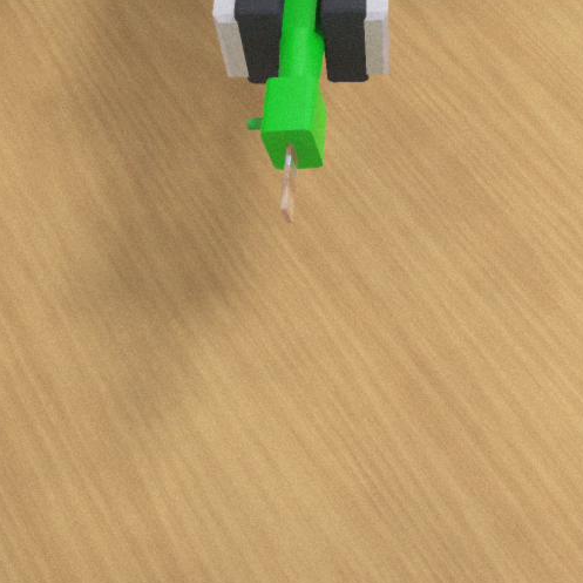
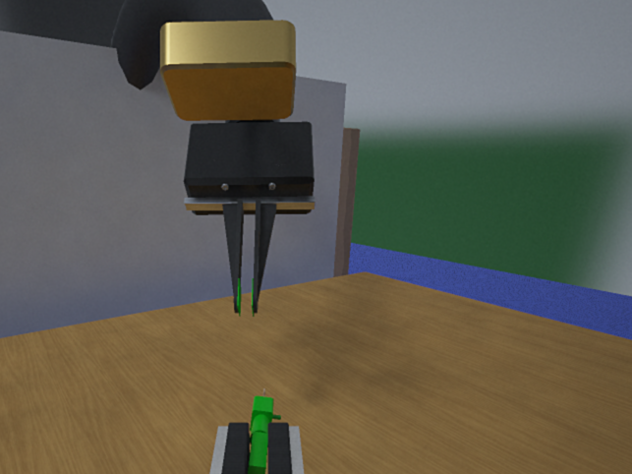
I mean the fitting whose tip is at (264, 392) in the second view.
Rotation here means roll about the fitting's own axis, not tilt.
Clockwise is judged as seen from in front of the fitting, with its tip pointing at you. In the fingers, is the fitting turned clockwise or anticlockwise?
Anticlockwise
